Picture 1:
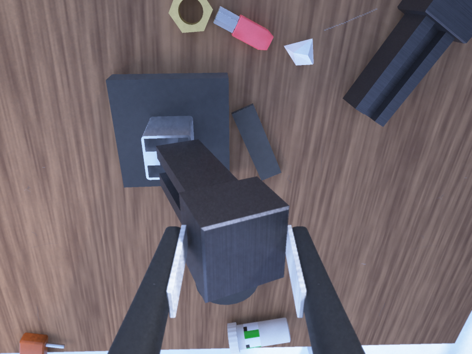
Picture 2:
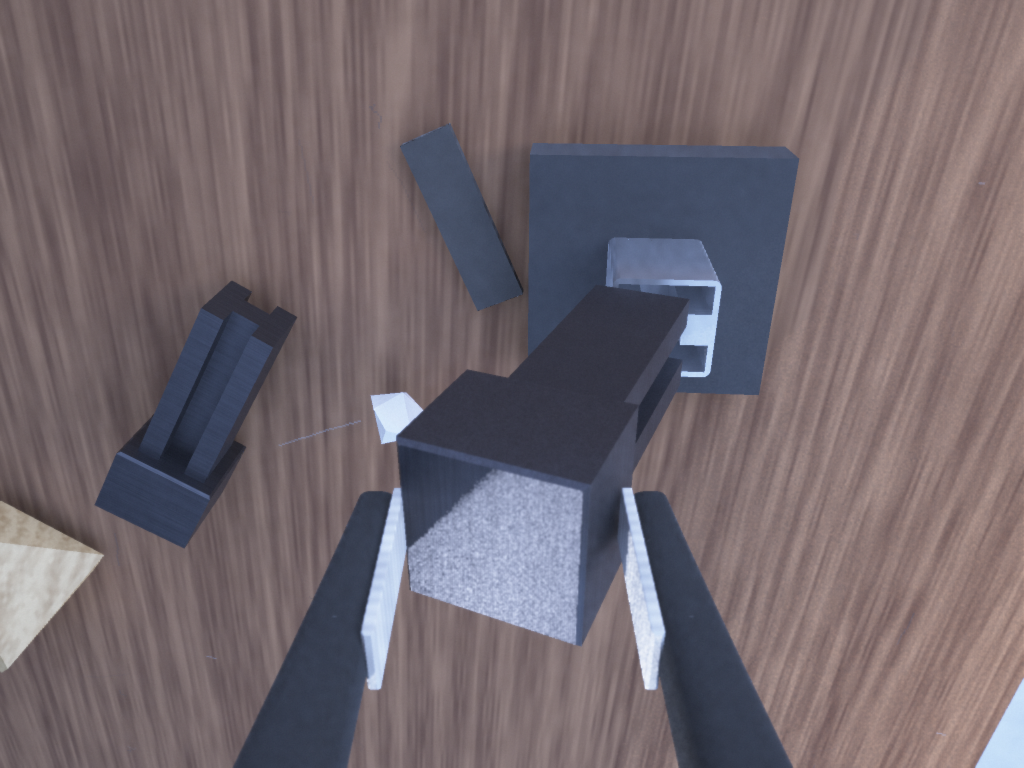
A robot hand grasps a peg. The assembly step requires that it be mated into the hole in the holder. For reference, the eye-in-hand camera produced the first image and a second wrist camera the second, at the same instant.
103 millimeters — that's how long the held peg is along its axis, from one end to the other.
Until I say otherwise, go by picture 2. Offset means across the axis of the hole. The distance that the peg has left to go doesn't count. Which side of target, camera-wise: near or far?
Near.

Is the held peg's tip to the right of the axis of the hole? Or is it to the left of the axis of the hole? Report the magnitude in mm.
7 mm left

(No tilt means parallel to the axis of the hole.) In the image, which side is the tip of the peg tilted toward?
Right

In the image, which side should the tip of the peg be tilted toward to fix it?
Left

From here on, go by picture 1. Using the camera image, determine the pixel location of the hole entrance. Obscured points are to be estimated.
(168, 158)

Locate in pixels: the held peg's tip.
(179, 162)

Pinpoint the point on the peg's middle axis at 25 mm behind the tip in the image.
(190, 178)

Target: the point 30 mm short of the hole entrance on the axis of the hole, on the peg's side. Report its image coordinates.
(163, 179)

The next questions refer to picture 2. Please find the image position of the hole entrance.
(662, 329)

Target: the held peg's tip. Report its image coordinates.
(638, 335)

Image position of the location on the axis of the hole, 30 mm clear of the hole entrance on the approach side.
(673, 374)

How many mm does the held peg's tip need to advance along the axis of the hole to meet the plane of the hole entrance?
6 mm

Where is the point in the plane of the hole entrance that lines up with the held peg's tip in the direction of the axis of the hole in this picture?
(637, 326)

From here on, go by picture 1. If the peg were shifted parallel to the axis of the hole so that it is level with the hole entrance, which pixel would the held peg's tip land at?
(179, 158)
